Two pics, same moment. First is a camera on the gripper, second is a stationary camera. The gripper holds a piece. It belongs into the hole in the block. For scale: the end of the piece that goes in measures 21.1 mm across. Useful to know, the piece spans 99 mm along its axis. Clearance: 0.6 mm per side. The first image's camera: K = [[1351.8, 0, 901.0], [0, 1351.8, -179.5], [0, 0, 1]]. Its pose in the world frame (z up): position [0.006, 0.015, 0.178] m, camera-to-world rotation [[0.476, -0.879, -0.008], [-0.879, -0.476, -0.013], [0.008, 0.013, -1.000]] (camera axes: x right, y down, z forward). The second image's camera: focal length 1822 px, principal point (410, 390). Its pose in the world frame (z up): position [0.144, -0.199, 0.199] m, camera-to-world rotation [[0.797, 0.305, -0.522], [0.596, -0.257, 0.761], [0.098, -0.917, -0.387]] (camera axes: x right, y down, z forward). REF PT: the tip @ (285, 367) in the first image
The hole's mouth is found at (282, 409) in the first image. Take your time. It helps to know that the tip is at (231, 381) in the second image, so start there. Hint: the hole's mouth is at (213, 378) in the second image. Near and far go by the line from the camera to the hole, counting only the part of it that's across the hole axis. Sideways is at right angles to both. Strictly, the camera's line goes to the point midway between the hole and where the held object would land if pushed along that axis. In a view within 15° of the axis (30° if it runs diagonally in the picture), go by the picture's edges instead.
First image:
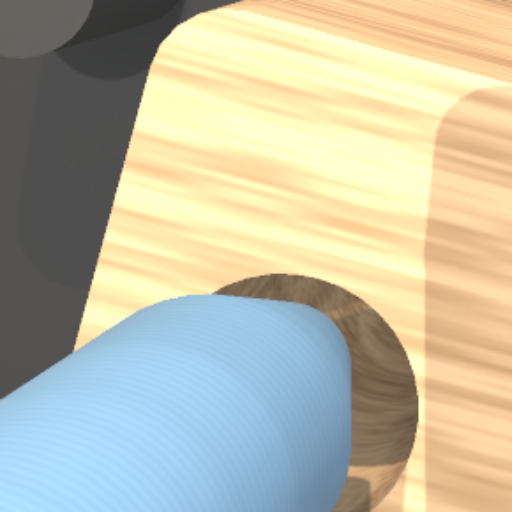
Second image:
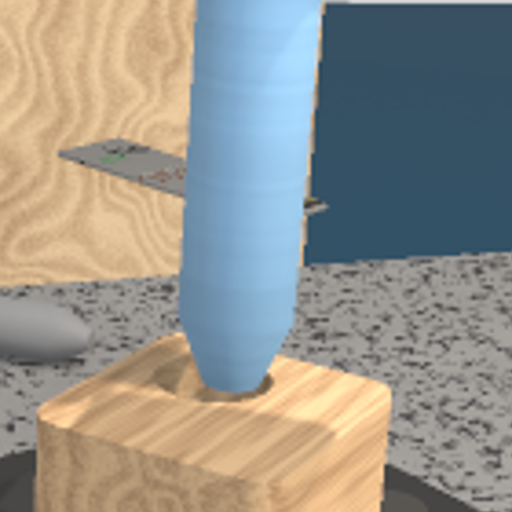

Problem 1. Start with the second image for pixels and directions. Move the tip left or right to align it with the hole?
left

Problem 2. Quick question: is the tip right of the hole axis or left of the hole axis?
right

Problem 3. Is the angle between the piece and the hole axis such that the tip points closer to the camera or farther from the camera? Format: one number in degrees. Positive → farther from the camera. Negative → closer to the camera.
0

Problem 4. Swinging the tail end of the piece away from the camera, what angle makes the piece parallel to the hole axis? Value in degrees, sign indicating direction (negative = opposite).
0

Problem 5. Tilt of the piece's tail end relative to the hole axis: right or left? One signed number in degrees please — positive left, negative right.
0

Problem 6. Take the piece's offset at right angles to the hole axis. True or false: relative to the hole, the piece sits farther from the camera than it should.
False

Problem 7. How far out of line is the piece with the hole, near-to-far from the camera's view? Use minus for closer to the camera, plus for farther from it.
-1.1 mm

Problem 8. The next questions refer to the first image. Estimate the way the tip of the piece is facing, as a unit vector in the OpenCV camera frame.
[0.00, -0.01, 1.00]

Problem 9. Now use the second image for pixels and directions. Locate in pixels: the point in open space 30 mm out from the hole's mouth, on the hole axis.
(222, 223)

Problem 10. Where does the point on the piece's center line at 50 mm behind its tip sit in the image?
(250, 115)

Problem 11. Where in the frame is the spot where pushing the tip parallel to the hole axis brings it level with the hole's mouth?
(231, 382)

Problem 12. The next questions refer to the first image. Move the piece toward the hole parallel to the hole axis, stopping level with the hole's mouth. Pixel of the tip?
(286, 366)
